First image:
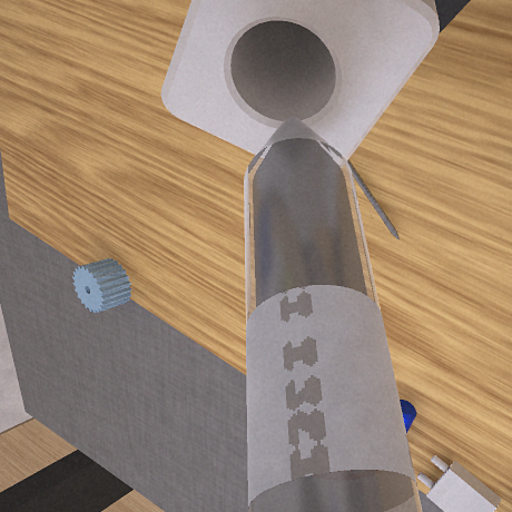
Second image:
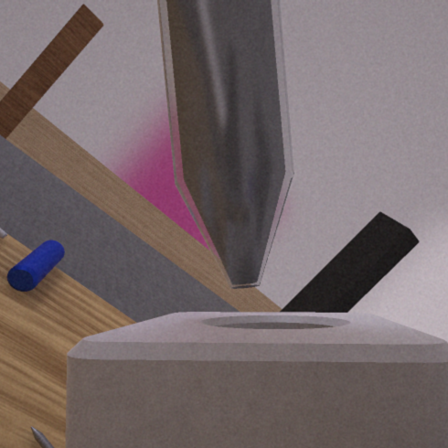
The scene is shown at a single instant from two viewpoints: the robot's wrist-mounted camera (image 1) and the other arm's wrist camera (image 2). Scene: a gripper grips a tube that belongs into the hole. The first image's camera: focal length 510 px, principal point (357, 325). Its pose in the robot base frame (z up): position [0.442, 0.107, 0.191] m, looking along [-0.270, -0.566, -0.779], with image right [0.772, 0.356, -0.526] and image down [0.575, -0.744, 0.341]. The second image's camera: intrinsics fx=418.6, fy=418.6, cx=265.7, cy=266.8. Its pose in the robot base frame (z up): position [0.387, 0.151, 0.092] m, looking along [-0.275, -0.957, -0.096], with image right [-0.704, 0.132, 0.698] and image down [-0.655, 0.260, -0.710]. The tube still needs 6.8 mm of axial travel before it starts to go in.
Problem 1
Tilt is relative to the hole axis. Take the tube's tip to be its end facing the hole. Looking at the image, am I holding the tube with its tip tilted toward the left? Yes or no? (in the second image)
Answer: No
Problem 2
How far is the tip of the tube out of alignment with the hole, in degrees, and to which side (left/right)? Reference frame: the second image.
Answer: 5 degrees, right
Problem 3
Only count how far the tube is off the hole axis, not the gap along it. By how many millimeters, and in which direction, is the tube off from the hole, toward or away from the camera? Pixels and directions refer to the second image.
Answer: 7.8 mm away from the camera
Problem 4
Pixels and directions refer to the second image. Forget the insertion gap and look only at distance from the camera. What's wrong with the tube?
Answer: Too far from the camera.
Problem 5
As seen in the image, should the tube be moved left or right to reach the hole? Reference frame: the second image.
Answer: Right
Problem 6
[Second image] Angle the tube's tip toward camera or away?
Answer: toward
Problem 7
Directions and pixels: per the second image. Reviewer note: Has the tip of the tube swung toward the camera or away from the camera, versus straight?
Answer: The tip has swung 5° away from the camera.
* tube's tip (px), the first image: (293, 128)
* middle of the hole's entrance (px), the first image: (283, 78)
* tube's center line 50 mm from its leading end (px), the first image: (308, 268)
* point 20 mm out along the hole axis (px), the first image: (278, 126)
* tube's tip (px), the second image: (245, 286)
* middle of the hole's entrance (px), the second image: (275, 321)
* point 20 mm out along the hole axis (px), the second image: (275, 222)
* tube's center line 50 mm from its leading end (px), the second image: (224, 57)
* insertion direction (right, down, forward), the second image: [0.00, 1.00, -0.04]
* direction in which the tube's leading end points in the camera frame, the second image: [0.09, 1.00, 0.04]
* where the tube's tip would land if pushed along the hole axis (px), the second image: (244, 317)
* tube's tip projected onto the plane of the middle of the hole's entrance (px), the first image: (294, 113)
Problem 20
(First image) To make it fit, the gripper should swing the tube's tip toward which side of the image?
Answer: Right
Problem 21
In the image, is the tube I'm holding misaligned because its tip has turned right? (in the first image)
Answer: No
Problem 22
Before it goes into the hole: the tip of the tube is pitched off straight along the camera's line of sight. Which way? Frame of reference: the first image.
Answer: Away from the lens
